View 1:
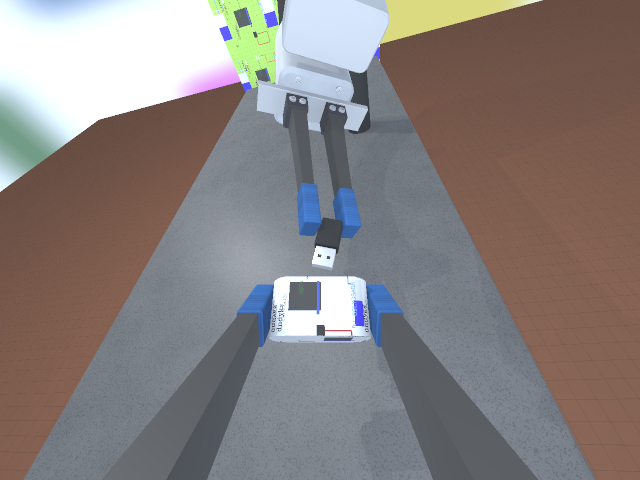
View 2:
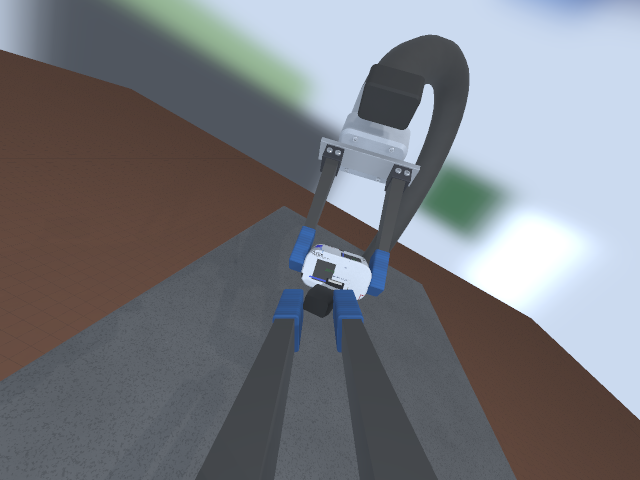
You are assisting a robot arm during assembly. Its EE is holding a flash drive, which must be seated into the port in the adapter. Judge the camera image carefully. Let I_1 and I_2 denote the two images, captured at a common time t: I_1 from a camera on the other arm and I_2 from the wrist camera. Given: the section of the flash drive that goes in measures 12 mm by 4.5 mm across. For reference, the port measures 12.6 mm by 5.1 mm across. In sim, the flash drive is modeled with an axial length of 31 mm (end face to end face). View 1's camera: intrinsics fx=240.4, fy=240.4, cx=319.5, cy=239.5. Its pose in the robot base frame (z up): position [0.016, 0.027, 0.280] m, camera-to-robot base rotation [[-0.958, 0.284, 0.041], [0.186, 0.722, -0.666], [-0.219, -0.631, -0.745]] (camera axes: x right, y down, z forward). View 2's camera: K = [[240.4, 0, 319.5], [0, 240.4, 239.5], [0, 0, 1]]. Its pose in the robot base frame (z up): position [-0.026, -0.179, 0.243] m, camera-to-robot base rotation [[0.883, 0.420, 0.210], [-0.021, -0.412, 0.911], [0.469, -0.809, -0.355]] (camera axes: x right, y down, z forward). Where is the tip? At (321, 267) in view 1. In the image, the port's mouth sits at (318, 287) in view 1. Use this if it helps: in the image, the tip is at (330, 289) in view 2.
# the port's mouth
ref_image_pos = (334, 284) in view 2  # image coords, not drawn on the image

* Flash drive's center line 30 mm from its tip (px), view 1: (332, 224)
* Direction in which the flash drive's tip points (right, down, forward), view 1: [-0.22, 0.85, -0.47]
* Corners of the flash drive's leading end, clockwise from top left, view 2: (323, 282), (340, 290), (338, 296), (320, 289)
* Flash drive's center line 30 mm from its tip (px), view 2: (315, 305)
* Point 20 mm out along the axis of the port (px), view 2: (333, 294)
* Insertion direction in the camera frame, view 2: [0.09, -0.14, 0.99]
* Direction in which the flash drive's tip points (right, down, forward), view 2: [0.30, -0.07, 0.95]
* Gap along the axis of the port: 12.3 mm
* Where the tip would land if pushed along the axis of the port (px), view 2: (331, 283)
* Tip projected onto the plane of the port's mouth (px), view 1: (322, 288)
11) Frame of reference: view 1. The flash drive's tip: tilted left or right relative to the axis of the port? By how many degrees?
Left, 13°
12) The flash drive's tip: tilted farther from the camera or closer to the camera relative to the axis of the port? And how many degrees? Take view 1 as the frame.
0°
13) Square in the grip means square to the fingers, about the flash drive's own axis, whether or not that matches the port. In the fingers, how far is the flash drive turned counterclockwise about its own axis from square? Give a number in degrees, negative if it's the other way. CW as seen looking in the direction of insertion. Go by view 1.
-18
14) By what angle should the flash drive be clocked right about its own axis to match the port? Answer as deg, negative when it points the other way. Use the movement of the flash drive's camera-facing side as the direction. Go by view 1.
+1
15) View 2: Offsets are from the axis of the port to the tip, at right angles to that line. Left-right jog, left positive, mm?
-2.2 mm
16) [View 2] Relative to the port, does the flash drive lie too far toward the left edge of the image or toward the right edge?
It lies too far toward the left edge.
